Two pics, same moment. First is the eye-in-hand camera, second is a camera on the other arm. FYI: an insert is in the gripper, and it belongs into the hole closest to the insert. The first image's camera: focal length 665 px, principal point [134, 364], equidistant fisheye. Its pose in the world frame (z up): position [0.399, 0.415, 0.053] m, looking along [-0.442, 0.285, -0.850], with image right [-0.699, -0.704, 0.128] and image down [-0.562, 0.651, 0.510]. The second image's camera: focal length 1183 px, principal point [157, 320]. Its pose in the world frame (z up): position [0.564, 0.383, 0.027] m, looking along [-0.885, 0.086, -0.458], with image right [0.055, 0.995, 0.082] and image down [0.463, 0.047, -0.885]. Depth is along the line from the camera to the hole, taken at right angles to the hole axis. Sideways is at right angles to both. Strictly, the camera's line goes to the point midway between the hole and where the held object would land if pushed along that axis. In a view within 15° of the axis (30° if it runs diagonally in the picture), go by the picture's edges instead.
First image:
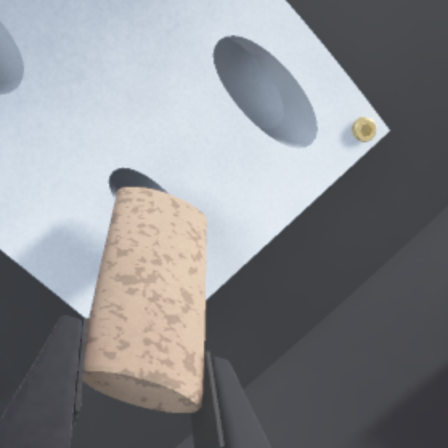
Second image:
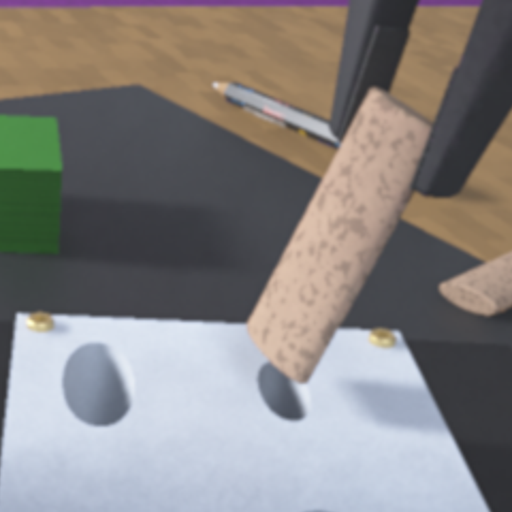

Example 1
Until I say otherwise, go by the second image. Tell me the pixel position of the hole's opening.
[283, 389]
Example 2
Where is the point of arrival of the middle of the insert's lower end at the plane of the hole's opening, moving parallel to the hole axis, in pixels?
[270, 390]
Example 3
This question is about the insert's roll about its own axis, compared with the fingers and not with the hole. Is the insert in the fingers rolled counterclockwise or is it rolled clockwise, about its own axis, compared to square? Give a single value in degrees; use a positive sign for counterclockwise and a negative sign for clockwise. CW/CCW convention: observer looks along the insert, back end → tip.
0
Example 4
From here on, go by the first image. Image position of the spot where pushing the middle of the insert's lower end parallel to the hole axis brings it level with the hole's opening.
[156, 195]
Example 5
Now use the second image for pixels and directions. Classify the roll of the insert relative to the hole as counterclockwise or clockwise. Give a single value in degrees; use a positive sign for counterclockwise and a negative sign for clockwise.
27
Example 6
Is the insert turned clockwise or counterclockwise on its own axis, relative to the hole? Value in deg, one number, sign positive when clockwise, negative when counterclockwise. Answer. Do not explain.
-27
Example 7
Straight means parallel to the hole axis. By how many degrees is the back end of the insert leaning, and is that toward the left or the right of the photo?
19°, toward the right.
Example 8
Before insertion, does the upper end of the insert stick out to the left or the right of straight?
right
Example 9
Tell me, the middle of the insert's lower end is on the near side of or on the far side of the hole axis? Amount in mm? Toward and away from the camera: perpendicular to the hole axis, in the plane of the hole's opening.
1.1 mm to the near side
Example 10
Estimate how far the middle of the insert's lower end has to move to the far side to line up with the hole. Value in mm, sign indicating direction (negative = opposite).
1.1
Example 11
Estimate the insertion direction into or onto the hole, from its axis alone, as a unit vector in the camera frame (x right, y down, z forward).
[-0.08, 0.88, 0.46]
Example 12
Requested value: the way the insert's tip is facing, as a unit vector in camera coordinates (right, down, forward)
[-0.41, 0.83, 0.38]
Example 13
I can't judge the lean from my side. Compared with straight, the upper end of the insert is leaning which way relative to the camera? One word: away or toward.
away
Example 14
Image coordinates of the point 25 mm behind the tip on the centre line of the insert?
[330, 254]
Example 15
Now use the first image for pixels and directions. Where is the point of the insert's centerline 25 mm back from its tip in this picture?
[154, 271]
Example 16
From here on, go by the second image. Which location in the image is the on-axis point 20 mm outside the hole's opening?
[296, 306]
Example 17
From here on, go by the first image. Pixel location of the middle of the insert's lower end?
[162, 205]
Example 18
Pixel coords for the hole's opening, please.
[149, 205]
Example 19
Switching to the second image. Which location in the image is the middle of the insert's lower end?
[275, 356]
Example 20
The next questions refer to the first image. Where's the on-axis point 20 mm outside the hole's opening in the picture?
[162, 232]
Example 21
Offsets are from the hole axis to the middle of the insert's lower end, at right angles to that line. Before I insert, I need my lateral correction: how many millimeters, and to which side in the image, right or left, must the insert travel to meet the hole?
2.7 mm, left
